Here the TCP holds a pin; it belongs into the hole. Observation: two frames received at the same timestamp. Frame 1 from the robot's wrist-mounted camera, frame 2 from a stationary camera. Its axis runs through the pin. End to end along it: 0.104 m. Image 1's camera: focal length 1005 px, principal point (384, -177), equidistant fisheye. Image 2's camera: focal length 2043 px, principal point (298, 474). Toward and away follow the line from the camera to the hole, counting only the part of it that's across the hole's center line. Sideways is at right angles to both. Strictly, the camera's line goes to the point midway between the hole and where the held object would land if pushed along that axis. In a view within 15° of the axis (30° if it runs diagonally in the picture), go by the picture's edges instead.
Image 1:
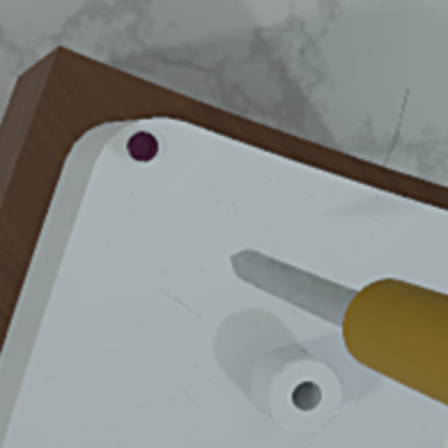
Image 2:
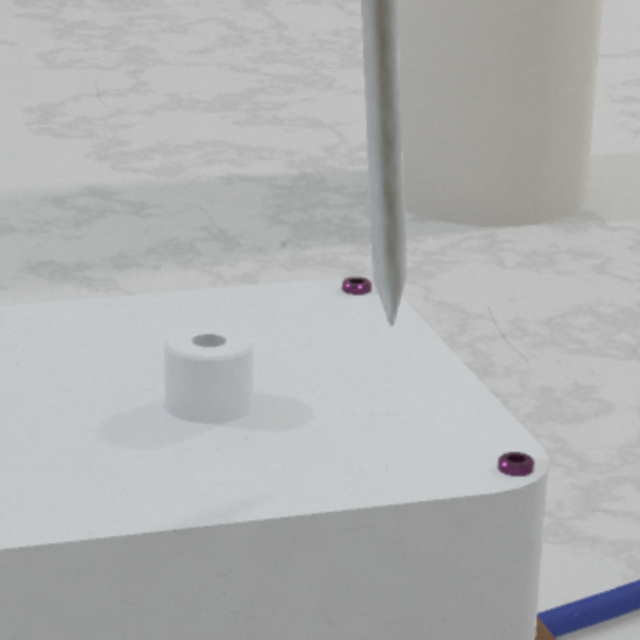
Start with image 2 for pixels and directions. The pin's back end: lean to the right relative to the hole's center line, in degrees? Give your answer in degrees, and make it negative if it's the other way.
-4
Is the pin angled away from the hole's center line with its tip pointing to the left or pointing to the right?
right
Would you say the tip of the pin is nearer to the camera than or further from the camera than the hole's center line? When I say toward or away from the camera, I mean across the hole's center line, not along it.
nearer
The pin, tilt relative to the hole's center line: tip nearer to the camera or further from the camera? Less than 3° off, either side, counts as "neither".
neither
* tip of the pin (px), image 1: (231, 257)
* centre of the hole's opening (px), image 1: (306, 396)
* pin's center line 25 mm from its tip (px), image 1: (311, 293)
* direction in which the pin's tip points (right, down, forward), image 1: [-0.47, 0.24, 0.85]
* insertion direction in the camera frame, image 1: [-0.42, 0.29, 0.86]
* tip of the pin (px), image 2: (391, 324)
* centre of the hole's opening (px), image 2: (208, 340)
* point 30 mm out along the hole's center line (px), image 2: (209, 105)
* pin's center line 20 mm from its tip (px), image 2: (385, 161)
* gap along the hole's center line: 0.67 cm
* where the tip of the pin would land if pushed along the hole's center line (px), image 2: (389, 376)
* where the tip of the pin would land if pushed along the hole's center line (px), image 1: (217, 252)
